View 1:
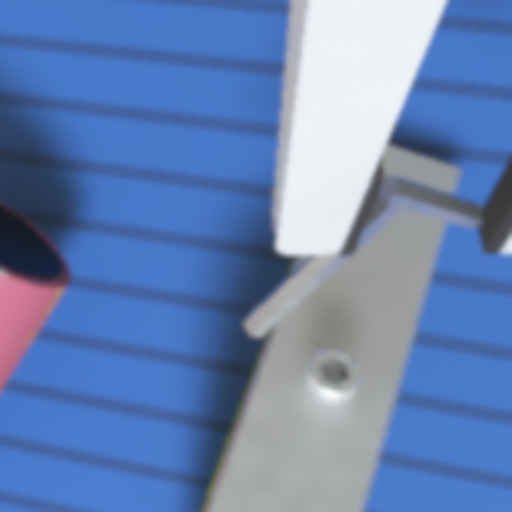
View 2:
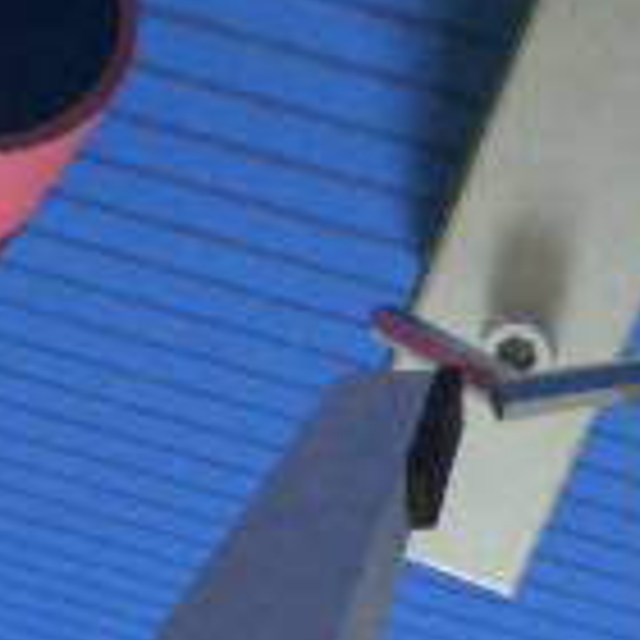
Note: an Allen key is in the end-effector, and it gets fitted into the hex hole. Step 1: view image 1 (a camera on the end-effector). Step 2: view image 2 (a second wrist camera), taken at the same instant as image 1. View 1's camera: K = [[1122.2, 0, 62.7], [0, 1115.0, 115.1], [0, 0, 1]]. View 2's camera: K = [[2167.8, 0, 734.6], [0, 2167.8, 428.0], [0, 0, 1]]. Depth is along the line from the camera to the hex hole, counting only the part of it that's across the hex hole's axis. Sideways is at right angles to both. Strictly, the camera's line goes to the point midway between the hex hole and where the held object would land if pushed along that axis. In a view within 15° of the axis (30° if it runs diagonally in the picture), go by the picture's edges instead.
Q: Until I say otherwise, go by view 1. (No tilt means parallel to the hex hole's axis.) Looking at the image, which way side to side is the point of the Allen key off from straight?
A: Left

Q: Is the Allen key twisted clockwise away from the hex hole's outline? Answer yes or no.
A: No

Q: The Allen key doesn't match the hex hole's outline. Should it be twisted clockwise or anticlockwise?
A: clockwise

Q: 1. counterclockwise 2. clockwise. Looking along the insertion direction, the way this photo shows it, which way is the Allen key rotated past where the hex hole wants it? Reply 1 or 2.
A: 1

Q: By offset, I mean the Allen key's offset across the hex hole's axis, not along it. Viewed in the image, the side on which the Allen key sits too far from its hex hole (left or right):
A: Left

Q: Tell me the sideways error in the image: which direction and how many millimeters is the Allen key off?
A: Left, 11.4 mm

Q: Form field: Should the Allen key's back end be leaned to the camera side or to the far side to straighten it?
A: The back end should be leaned 20° to the camera side.
